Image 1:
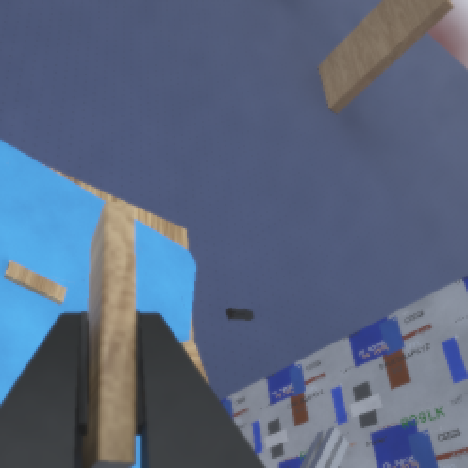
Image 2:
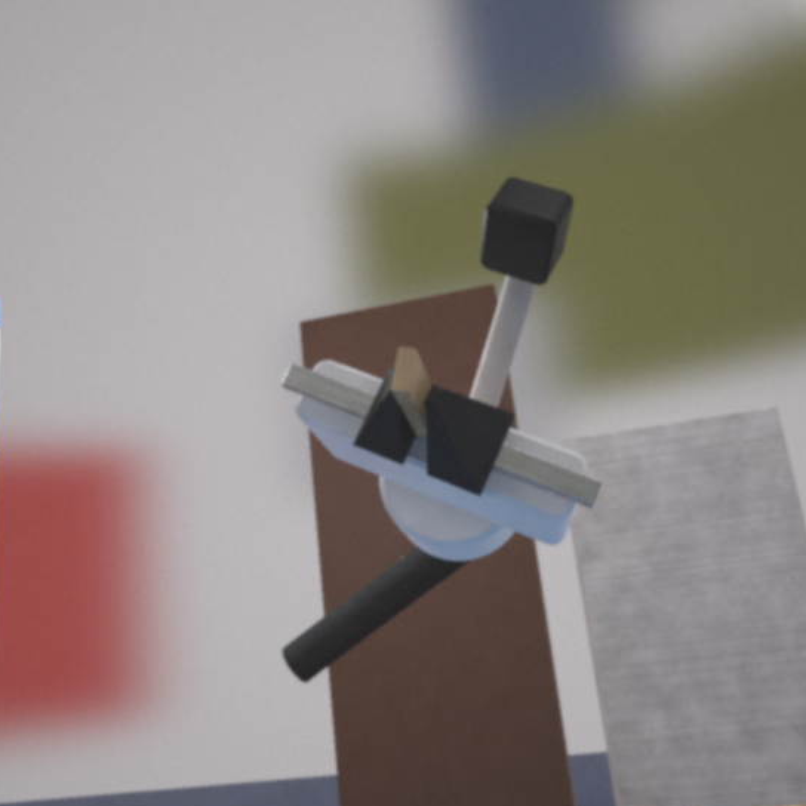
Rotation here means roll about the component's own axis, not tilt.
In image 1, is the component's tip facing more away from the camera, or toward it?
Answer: away

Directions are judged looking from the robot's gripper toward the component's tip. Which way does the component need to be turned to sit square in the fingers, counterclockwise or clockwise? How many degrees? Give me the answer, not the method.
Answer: 14° counterclockwise
